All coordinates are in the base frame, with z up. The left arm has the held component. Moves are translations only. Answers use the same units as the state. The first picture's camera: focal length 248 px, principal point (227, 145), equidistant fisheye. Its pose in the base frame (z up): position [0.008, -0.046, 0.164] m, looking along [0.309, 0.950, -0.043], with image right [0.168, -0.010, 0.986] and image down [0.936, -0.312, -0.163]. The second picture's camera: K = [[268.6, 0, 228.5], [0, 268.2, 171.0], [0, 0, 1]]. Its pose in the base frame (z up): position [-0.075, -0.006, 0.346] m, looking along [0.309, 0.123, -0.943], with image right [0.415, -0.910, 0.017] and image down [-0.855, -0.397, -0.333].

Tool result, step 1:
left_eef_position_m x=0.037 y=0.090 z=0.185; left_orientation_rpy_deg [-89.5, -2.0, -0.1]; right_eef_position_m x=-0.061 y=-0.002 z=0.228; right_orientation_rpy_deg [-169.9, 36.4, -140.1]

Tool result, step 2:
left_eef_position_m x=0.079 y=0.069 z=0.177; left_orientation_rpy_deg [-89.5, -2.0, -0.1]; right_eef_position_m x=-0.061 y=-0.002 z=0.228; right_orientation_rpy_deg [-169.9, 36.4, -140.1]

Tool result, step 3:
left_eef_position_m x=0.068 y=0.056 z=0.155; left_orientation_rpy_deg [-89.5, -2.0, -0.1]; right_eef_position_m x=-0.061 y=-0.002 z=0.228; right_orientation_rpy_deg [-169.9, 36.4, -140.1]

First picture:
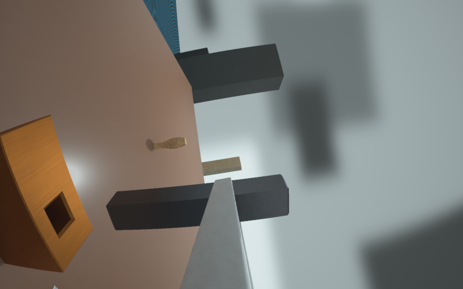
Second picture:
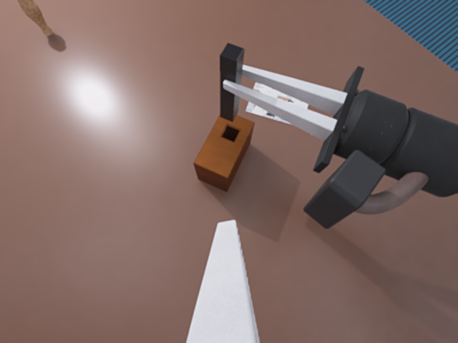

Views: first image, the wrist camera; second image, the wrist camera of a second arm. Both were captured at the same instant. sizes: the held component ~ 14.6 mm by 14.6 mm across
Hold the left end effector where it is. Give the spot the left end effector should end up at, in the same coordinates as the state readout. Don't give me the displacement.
x=0.068 y=0.056 z=0.155

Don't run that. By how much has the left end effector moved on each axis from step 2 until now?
x=-0.011 y=-0.013 z=-0.022

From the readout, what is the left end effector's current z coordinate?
0.155
